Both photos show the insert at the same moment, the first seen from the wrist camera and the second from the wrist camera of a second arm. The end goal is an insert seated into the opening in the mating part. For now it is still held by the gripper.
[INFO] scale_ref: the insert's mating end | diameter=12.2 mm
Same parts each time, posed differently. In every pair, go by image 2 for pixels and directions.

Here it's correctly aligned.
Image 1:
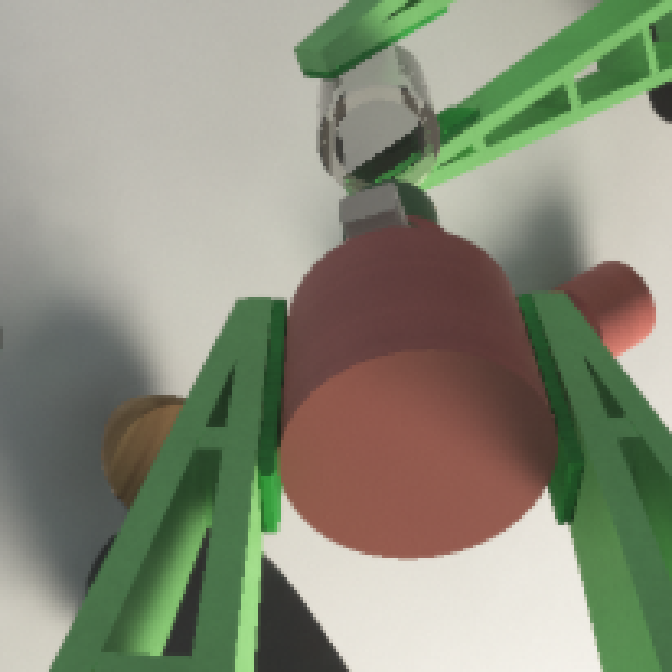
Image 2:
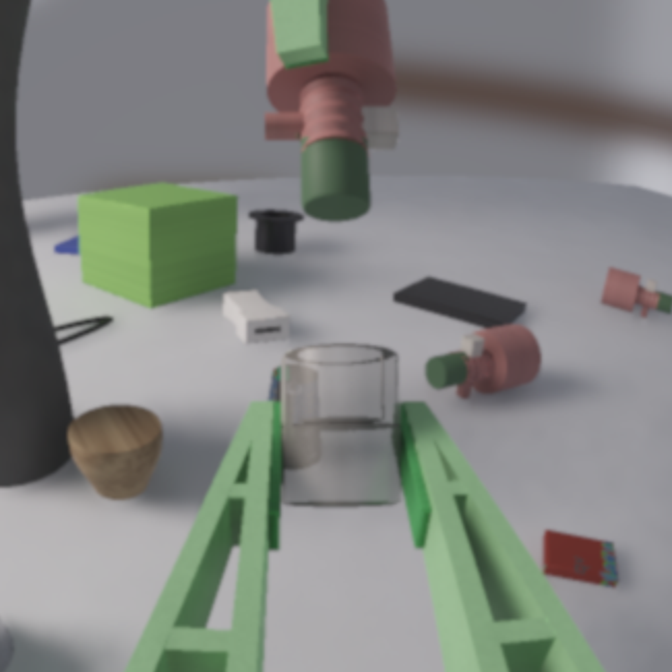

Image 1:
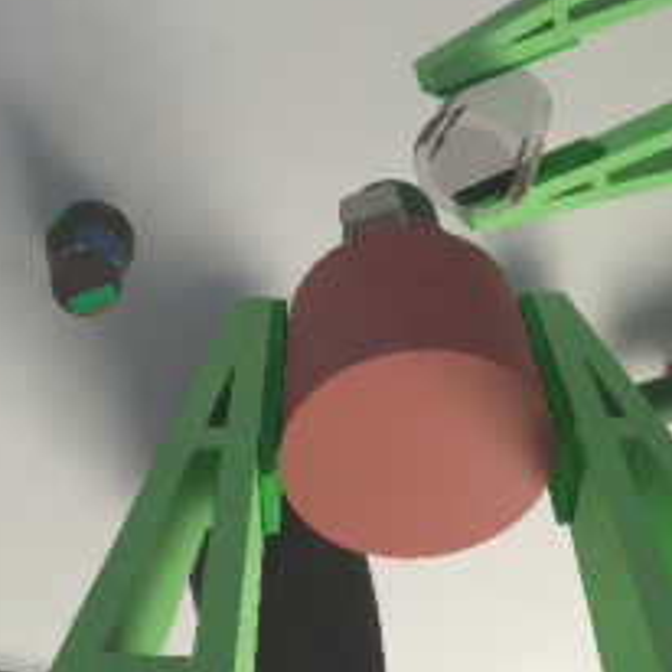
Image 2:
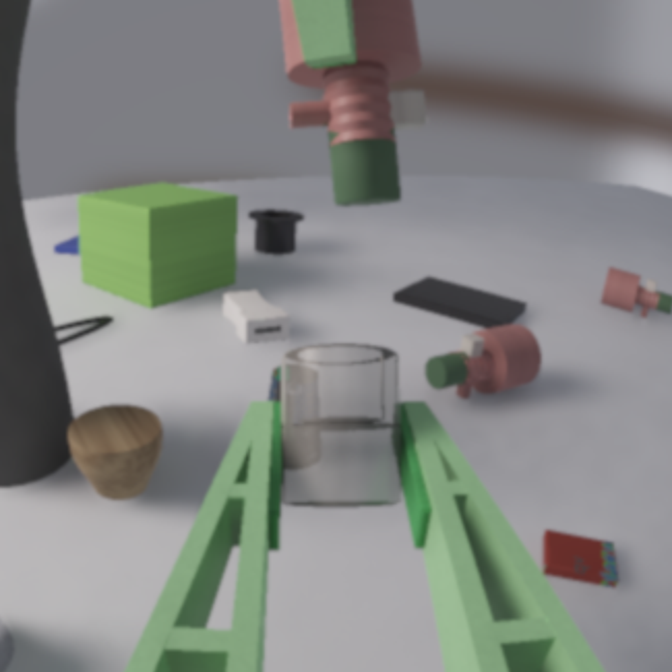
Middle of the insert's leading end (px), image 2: [368, 202]
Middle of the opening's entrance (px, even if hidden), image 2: [340, 355]
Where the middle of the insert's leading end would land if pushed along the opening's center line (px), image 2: [374, 358]
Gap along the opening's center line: 28.5 mm

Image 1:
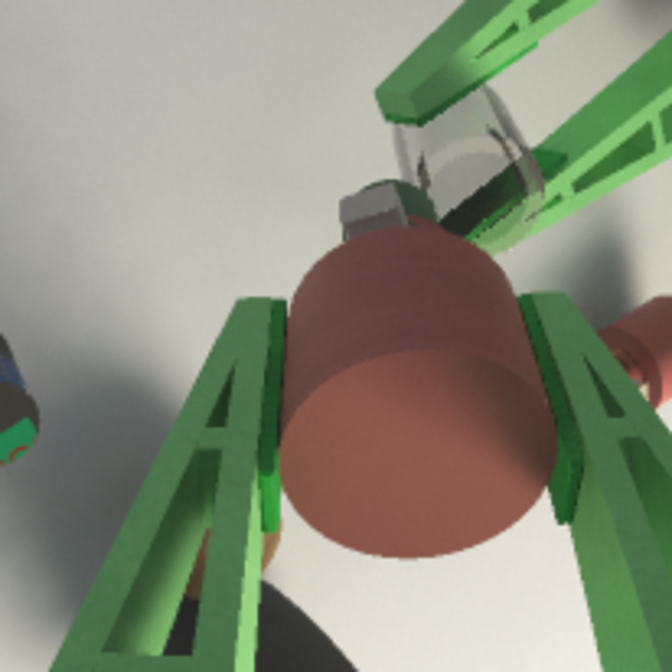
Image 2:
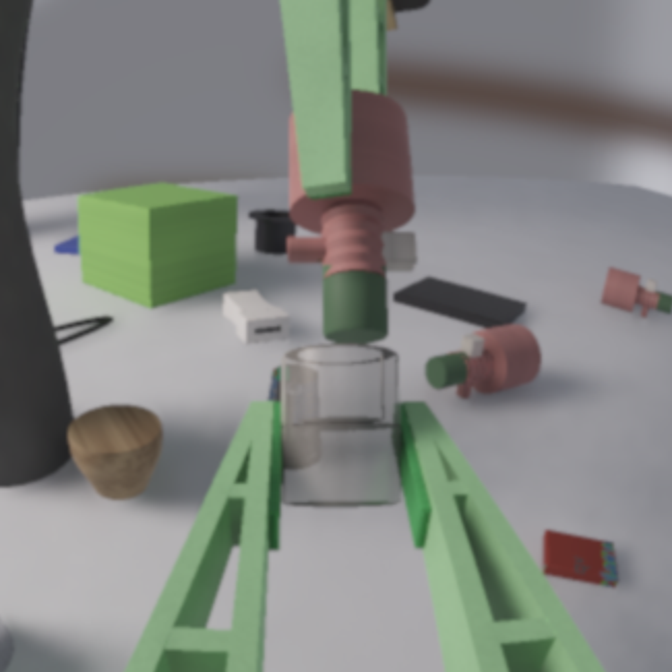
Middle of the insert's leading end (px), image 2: [356, 337]
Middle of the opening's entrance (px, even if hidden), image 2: [340, 355]
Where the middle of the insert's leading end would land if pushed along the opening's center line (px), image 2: [356, 367]
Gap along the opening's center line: 5.7 mm
